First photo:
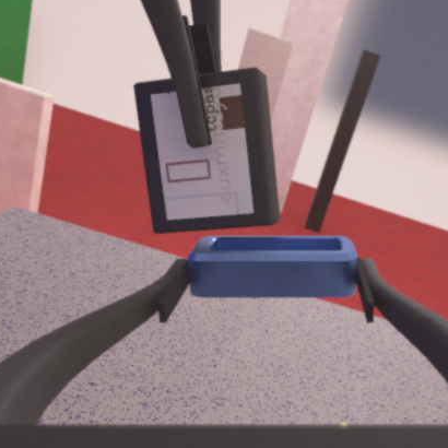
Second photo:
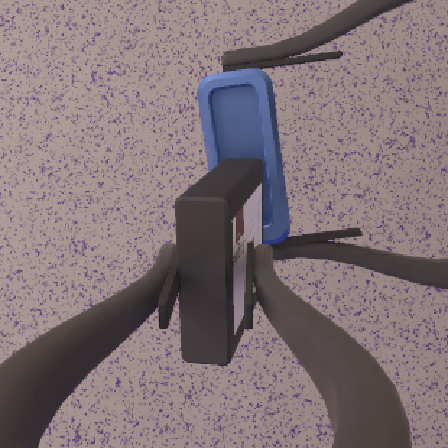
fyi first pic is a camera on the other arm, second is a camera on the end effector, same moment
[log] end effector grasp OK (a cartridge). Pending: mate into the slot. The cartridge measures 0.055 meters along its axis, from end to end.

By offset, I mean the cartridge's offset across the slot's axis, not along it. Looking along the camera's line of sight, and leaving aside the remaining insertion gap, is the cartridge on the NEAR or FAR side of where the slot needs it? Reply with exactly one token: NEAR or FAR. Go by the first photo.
FAR

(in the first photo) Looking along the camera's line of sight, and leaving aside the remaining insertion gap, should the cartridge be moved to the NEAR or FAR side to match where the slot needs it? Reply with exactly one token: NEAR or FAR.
NEAR

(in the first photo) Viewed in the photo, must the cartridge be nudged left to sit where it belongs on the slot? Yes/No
No

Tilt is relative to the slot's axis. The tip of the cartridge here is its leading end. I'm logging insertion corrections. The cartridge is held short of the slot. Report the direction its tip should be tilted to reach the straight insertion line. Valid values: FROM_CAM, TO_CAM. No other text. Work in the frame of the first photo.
FROM_CAM

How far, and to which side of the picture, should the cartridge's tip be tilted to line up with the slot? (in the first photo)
3.8° to the left

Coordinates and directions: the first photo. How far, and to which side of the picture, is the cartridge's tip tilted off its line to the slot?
3.8° to the right

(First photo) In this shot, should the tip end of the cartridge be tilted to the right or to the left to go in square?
It should be tilted to the left.
